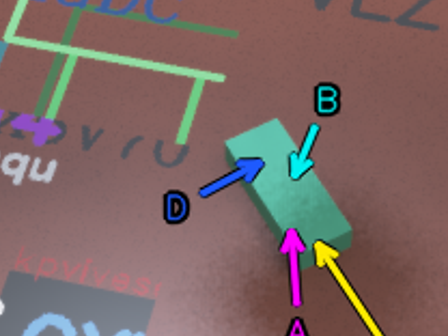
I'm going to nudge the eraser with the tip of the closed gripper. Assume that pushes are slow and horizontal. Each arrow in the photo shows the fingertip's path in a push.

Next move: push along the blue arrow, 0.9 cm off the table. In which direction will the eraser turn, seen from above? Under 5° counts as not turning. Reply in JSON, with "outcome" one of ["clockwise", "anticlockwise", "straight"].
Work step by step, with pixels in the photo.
The push goes from (203, 193) to (259, 163).
In the photo, it goes mostly right.
The center of mass is at (287, 193).
The push's line passes above the center of mass.
Pushing right, above the center of mass, turns it clockwise.
Answer: {"outcome": "clockwise"}
